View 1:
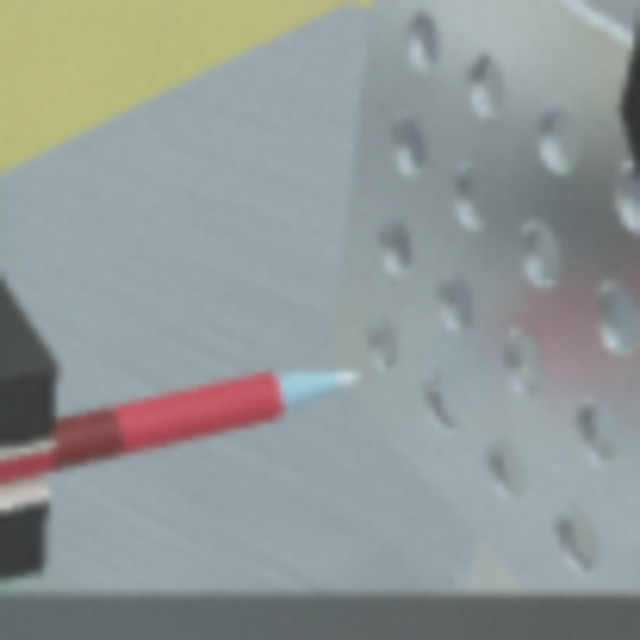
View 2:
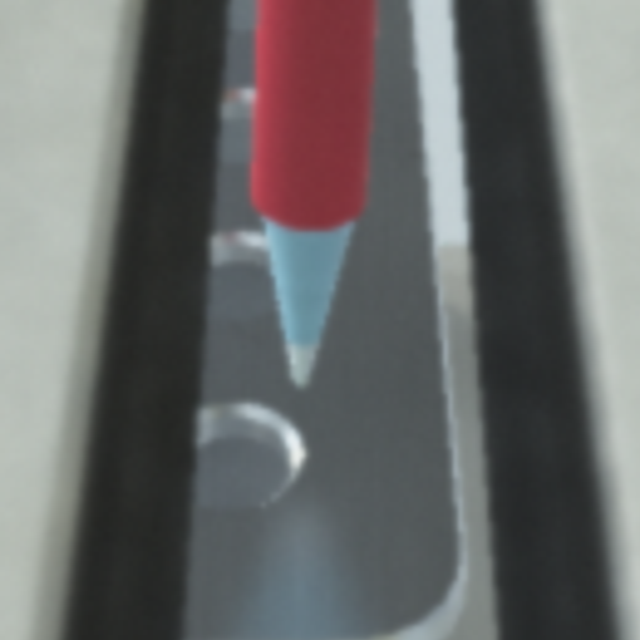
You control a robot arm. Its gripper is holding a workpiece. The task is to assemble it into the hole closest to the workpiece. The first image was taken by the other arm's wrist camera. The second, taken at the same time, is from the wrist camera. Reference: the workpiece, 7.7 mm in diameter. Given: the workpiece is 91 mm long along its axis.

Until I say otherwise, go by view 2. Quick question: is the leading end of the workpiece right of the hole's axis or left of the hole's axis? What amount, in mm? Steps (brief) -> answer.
Leading end at [301, 381], hole at [231, 455]
Gap along the axis ≈ 5.0 mm
Pushed straight in, it lands at [301, 442]
Its miss has a component of 69.5 px right
Scale that way ≈ 14.61 px/mm
Offset = 69.5 / 14.61 = 4.8 mm
So: 4.8 mm right
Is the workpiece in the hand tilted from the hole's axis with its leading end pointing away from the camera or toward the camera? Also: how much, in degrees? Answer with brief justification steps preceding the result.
If it were straight, the workpiece would be seen about 49° from end-on
It's seen about 49° from end-on
Its rear end leans 49 - 49 = 0°
So: 0 deg
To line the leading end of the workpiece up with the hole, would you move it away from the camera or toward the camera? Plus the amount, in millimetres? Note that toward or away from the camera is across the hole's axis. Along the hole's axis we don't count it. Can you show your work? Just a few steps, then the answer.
View 2: leading end at [301, 381], hole at [231, 455]
View 1: leading end at [356, 376], hole at [383, 342]
Let g be the gap along the axis, d the offset away from view 2's camera, and s the offset to the right in view 2
s ≈ 4.8 mm
In view 2 it looks 4.3 mm out along the axis: 0.73 g + 0.68 d - 0.01 s = 4.3
In view 1 it looks 5.3 mm out along the axis: 0.88 g - 0.39 d + 0.28 s = 5.3
Solving: g = 5.0 mm, d = 1.1 mm
So: 1.1 mm toward
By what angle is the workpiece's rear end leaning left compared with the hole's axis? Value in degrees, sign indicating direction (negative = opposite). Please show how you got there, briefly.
Leading end at [301, 381]
20 mm back along its center line: [312, 129]
If it were straight, that would be at [299, 129]
The difference has a component of 12.3 px right
At about 15.15 px/mm, that's 12.3 / 15.15 = 0.8 mm
Its rear end leans asin(0.8 / 20) = 2° that way, so its leading end points left
So: -2
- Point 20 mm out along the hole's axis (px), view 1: [273, 363]
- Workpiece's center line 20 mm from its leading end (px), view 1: [245, 401]
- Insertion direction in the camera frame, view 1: [0.92, -0.09, 0.39]
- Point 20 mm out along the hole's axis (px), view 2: [228, 205]
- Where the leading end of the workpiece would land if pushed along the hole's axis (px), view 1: [383, 371]
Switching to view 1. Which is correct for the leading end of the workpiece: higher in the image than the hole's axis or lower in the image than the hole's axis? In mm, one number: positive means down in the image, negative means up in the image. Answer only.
4.4
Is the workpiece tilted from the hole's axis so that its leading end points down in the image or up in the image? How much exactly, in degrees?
2 deg up
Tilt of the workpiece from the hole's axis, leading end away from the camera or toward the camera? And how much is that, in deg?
1 deg toward
